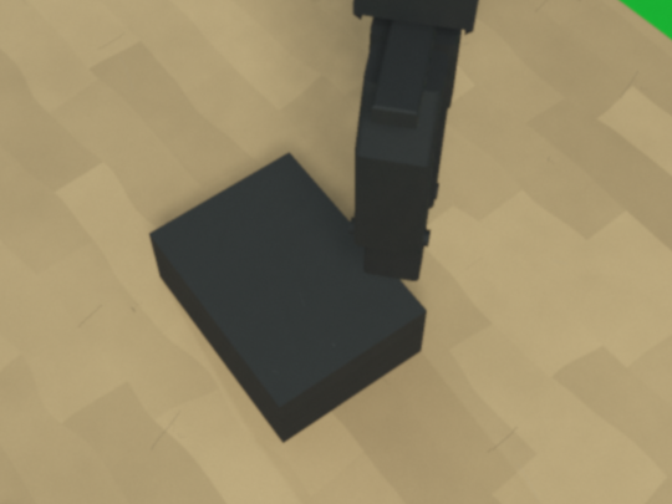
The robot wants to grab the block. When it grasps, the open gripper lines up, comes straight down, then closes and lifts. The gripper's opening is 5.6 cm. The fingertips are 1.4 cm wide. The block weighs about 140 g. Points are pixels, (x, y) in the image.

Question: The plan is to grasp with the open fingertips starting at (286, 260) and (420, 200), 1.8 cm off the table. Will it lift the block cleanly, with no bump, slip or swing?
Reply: No
